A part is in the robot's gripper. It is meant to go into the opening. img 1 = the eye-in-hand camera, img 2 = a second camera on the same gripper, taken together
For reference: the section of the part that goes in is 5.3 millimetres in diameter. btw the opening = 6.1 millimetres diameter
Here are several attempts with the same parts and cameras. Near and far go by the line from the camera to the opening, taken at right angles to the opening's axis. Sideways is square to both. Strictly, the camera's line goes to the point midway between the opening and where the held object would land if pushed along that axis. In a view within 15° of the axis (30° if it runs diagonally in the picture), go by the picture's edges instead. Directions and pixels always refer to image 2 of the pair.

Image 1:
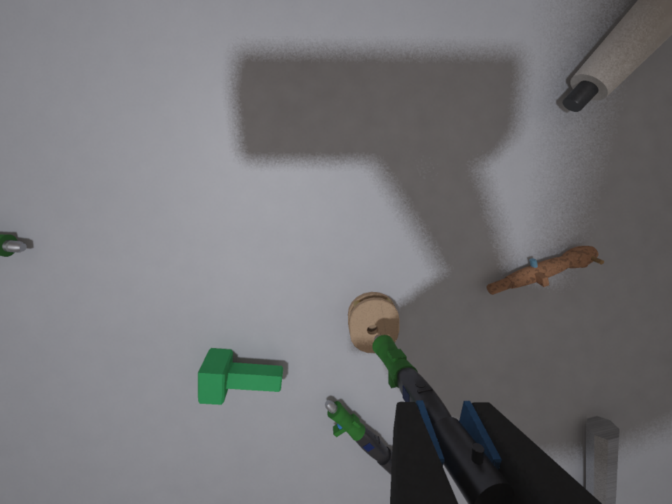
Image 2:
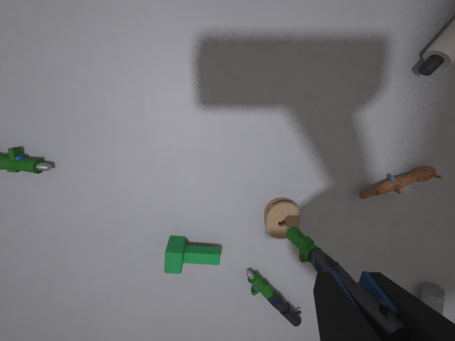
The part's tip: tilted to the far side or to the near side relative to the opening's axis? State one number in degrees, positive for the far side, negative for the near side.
0.2
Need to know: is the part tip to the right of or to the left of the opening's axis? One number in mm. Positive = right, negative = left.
2.0
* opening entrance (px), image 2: (282,223)
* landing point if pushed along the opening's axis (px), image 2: (282,219)
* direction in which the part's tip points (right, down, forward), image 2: [-0.21, -0.23, 0.95]

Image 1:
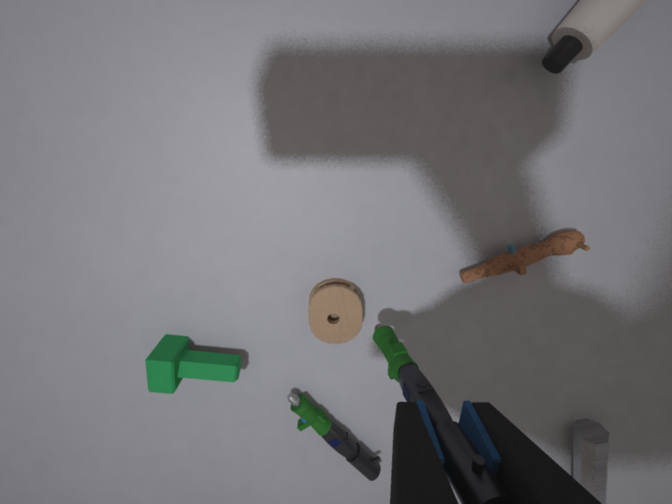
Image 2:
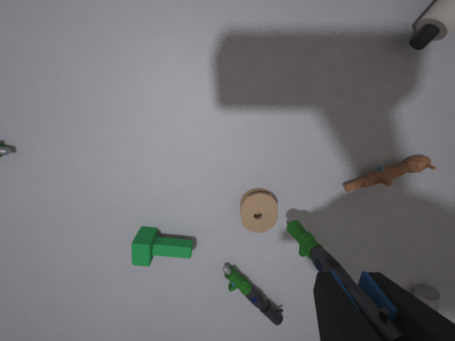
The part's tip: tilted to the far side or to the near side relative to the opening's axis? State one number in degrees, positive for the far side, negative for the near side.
-4.6
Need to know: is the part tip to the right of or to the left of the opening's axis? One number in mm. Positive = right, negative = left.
18.7
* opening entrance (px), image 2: (257,215)
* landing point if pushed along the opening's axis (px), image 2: (287,218)
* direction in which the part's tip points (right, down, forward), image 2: [-0.21, -0.35, 0.92]
